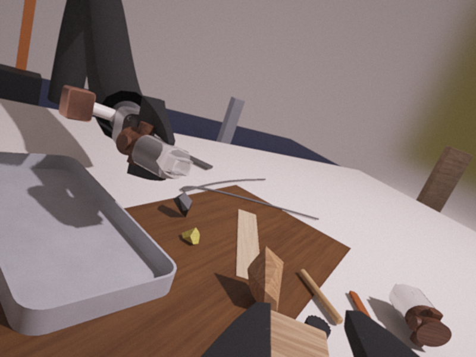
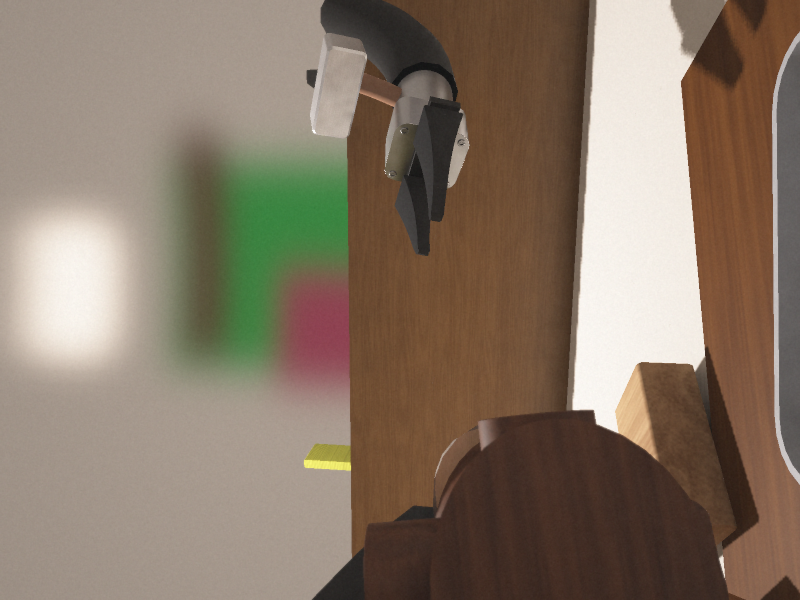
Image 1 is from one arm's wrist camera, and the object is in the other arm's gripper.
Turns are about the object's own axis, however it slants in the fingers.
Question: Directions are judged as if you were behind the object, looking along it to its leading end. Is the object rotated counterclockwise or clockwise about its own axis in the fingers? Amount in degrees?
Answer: Counterclockwise, 9°

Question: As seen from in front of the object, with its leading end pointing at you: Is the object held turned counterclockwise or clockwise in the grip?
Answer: Clockwise

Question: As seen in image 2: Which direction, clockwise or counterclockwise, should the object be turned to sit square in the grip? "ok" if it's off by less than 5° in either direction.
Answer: Clockwise
